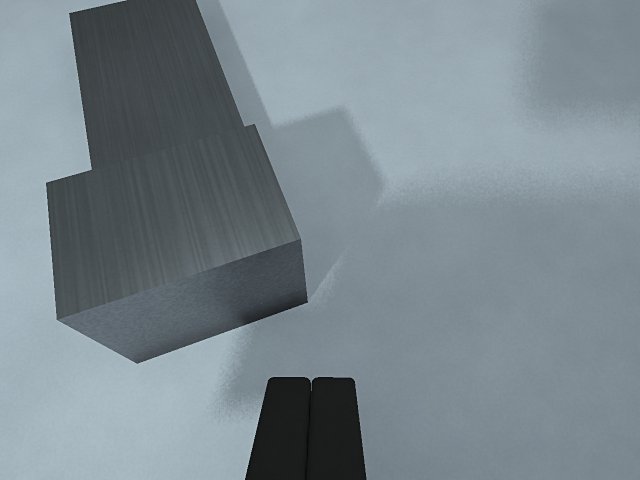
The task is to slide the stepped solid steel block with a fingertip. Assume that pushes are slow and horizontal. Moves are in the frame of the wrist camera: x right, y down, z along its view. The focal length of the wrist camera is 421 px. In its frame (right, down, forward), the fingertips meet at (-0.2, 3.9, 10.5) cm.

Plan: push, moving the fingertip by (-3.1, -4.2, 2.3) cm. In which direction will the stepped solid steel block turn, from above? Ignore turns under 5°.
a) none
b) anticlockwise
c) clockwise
a

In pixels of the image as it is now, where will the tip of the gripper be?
(209, 228)

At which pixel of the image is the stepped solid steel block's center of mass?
(174, 163)

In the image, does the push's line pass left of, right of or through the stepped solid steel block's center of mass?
Through it

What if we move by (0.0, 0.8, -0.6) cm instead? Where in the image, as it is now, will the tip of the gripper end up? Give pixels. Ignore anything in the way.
(311, 439)
